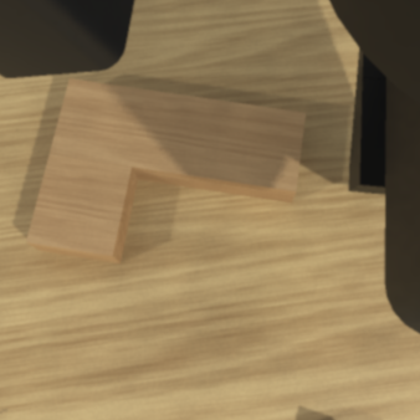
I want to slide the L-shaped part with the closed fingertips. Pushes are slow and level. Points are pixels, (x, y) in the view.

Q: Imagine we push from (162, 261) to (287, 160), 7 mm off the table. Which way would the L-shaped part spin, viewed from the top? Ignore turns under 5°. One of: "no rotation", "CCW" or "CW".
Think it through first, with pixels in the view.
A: In the view, it goes mostly right.
The center of mass is at (156, 158).
The push's line passes below the center of mass.
Pushing right, below the center of mass, turns it counterclockwise.
Answer: CCW
